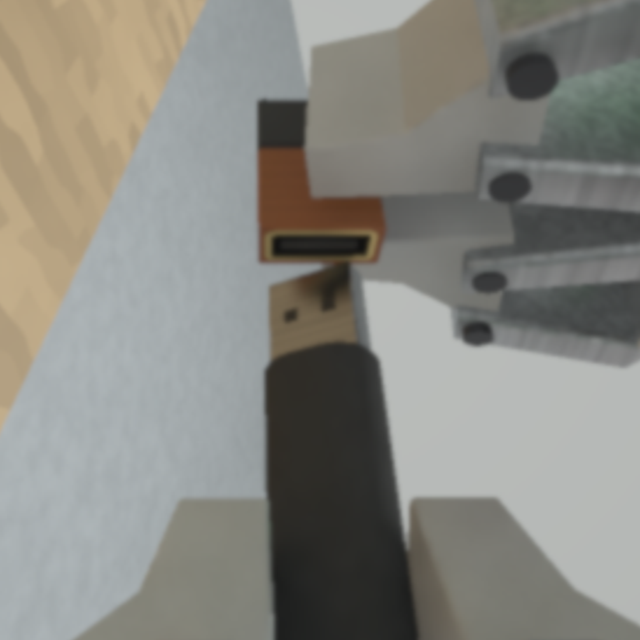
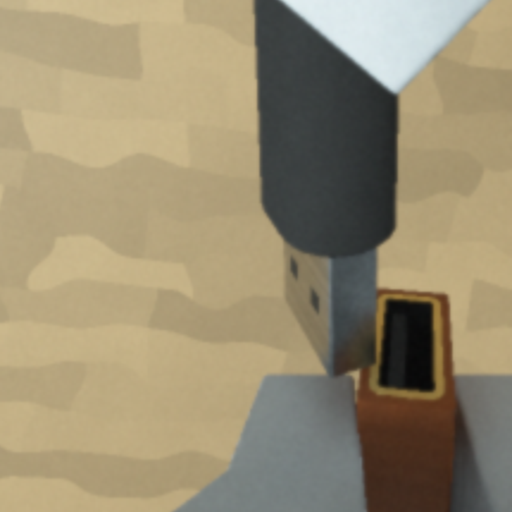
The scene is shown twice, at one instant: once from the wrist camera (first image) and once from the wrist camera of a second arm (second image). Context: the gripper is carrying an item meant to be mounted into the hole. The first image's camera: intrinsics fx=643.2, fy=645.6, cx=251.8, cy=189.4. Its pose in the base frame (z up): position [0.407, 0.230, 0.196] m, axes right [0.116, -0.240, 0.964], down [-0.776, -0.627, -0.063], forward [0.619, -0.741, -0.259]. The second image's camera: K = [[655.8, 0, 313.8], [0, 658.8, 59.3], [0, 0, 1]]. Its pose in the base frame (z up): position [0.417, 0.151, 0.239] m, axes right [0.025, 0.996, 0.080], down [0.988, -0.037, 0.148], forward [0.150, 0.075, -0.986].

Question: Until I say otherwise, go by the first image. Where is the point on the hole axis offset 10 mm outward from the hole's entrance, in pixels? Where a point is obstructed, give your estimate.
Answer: [326, 317]
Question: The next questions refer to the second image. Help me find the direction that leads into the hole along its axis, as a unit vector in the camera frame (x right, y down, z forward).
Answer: [0.02, 0.96, 0.27]
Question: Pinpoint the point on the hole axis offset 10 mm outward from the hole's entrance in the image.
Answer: [410, 245]
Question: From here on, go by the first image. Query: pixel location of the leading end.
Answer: [314, 279]
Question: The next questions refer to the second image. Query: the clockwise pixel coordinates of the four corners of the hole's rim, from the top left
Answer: [385, 298], [433, 302], [435, 394], [377, 387]
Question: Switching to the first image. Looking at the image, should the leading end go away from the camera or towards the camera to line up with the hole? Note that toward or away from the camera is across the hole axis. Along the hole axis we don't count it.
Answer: towards
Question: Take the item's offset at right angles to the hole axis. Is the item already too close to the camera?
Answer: No
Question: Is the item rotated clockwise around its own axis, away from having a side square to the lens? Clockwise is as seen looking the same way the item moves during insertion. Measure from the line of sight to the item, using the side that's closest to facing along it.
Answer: no
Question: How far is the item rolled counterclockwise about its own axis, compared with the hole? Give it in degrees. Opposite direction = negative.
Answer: 31
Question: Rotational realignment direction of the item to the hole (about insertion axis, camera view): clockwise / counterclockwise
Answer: clockwise
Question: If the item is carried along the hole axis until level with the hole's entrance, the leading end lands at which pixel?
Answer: [314, 278]
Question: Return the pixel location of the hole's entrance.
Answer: [320, 246]
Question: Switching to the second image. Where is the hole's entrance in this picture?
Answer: [407, 341]
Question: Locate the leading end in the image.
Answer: [327, 330]
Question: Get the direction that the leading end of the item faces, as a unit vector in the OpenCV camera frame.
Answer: [0.01, 0.96, 0.27]
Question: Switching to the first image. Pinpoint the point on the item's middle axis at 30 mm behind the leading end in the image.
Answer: [333, 527]
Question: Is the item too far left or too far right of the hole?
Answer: left
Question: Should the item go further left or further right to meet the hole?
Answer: right
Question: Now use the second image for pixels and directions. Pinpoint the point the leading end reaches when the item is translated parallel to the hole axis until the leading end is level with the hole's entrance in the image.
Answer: [327, 332]
